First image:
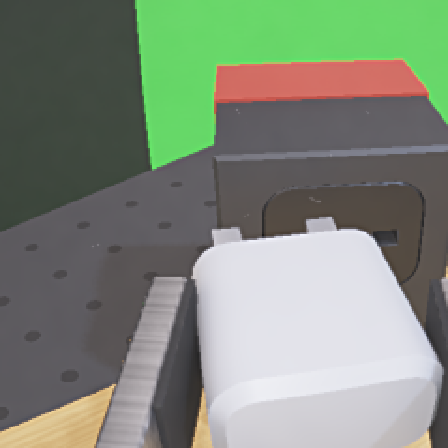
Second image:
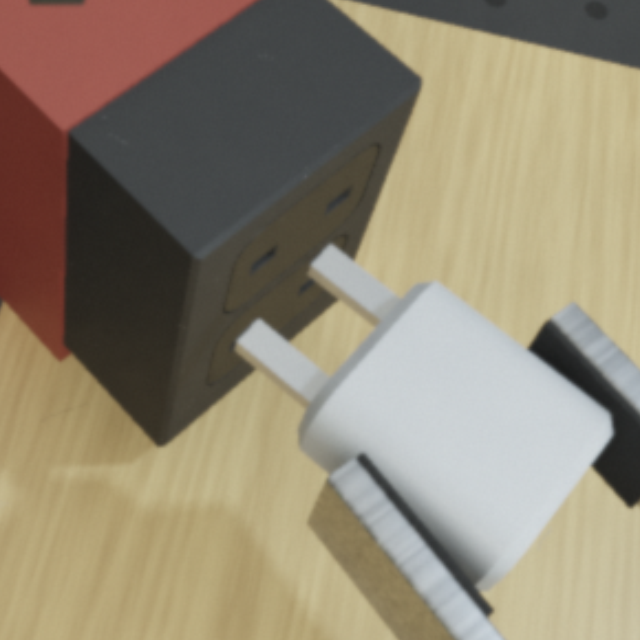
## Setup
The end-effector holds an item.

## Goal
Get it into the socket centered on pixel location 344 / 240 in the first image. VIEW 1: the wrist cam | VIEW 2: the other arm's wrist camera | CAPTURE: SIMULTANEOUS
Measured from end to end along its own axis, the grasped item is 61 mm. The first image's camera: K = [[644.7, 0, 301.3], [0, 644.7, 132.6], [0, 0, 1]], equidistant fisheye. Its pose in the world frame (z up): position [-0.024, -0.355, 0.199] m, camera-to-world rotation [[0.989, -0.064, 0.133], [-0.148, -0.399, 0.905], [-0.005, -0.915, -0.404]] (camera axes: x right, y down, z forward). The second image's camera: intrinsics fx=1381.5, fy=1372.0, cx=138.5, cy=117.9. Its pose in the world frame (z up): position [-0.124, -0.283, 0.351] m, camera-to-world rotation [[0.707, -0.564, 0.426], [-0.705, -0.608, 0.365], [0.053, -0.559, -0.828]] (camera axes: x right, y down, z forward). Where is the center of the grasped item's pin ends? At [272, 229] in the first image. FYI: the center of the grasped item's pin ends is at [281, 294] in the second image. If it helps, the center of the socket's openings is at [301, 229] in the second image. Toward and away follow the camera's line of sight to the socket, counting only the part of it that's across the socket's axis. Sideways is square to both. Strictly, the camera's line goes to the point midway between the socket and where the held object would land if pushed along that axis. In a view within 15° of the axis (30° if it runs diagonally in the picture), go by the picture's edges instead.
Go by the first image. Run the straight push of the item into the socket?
Not yet. Tilt the item's rear end 6 degrees to the left, pivoting on its tip. Move the item 17.0 mm to the right and 14.4 mm away from the viewer. Then push it straight in.
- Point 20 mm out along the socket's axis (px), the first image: [356, 287]
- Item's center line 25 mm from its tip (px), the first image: [291, 295]
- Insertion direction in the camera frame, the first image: [-0.09, -0.40, 0.91]
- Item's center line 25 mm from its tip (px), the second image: [387, 379]
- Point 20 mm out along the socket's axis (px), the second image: [372, 296]
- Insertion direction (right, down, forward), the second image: [-0.66, -0.64, 0.39]
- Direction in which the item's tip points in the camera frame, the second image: [-0.74, -0.59, 0.33]
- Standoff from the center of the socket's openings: 10.9 mm
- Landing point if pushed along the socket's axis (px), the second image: [241, 255]
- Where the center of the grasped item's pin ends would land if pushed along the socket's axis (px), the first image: [269, 206]
